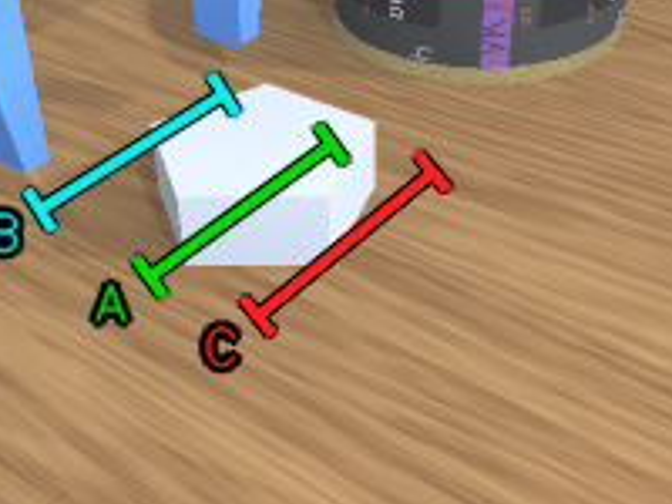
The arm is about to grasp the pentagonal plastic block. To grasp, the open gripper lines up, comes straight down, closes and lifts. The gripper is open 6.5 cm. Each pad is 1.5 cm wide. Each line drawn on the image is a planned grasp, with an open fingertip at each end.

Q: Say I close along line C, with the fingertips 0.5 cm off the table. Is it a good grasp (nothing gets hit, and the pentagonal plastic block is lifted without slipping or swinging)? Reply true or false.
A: false
